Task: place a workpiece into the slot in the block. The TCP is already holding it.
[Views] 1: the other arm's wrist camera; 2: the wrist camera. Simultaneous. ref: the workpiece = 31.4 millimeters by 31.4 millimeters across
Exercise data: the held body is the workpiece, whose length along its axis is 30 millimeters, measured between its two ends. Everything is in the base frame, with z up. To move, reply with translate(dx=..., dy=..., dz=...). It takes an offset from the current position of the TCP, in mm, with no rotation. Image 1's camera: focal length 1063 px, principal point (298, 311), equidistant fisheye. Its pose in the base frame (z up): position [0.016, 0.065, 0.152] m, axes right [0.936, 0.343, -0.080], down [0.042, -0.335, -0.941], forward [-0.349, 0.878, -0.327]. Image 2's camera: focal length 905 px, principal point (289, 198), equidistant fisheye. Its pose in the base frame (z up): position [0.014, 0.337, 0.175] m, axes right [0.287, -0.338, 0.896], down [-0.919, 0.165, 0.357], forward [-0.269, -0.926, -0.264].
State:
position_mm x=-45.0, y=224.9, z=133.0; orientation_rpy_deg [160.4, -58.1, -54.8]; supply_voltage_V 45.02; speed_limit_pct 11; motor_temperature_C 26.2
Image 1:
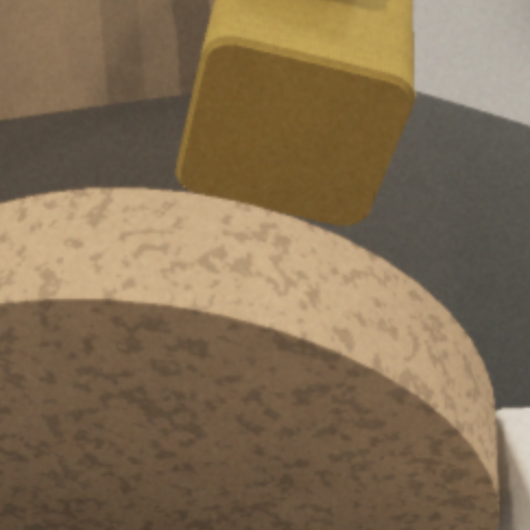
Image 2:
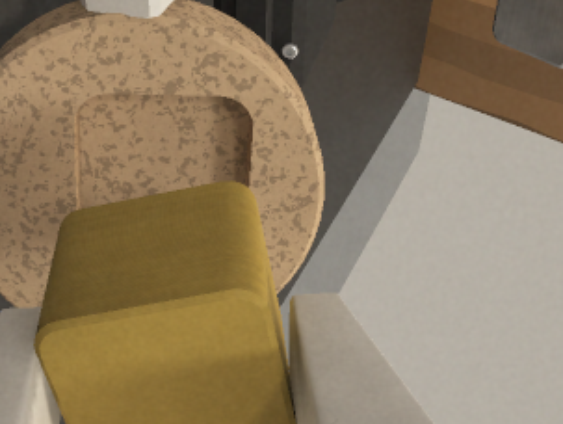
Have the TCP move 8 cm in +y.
translate(dx=0.0, dy=80.0, dz=0.0)
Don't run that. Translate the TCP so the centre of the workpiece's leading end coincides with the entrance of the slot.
translate(dx=2.7, dy=-37.8, dz=-23.5)
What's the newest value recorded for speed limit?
11%
